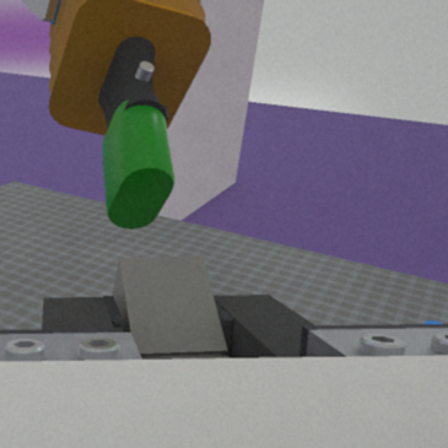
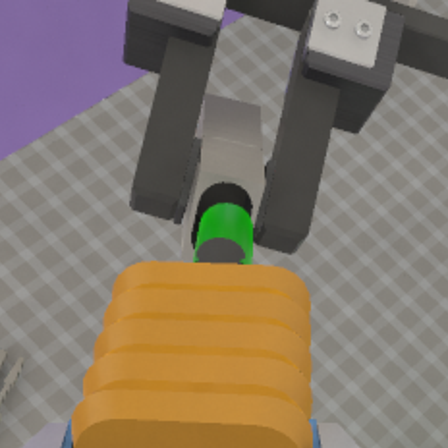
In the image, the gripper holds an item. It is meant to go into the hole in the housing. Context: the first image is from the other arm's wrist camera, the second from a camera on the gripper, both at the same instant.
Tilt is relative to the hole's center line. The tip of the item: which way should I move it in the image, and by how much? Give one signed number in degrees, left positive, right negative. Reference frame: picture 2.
3°

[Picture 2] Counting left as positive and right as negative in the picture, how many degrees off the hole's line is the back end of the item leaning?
3°

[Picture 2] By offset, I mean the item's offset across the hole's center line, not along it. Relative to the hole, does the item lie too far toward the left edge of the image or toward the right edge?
It lies too far toward the right edge.

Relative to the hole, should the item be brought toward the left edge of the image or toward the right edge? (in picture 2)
It should be brought toward the left edge.

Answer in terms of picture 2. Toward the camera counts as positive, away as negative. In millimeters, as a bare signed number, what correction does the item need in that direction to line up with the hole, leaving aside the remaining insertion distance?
-5.6

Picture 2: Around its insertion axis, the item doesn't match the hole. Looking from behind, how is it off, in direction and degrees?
Counter-clockwise by 13°

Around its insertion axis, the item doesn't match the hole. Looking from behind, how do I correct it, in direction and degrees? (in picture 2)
Clockwise by 13°
